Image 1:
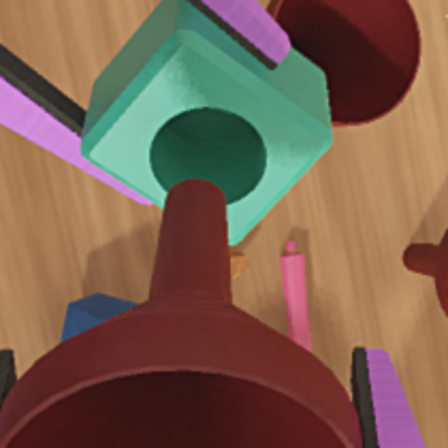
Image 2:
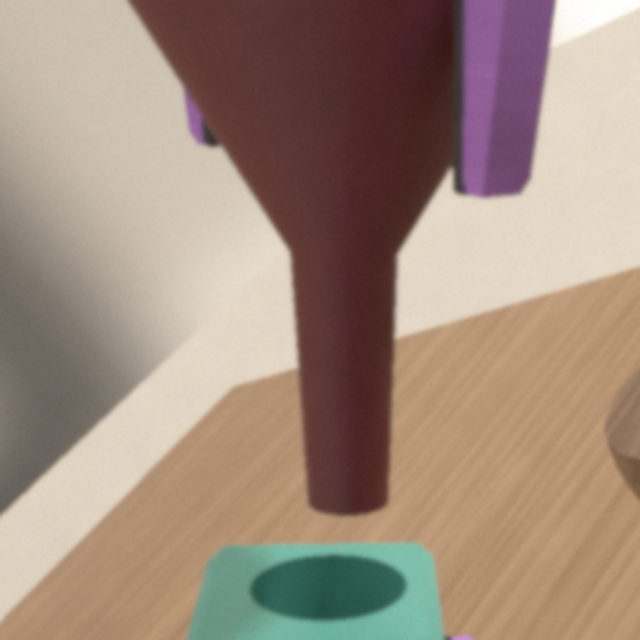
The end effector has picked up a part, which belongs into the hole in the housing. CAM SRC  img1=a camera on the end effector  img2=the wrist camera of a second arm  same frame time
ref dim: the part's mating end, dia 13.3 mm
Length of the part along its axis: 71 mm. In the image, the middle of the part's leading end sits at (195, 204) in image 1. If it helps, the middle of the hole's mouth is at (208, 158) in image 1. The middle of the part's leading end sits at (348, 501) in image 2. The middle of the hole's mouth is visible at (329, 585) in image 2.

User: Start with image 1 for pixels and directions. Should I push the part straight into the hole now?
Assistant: Yes. It's lined up and straight, so push it straight in.
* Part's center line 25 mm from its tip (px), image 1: (190, 290)
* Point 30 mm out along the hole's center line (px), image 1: (204, 253)
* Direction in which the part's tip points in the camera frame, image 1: [-0.12, -0.56, 0.82]
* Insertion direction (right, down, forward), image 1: [-0.12, -0.56, 0.82]
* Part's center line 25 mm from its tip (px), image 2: (345, 315)
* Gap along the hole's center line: 12 mm
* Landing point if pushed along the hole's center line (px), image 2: (349, 586)
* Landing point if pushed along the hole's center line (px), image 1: (197, 167)
